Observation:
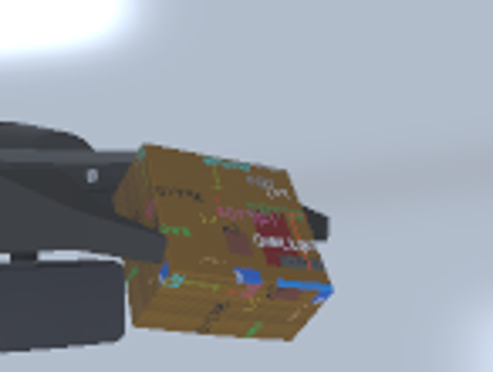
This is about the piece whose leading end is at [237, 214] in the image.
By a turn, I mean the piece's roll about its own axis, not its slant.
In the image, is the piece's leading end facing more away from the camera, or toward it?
toward
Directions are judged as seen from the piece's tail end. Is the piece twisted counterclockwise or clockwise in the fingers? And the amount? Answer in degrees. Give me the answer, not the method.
counterclockwise, 16.5°
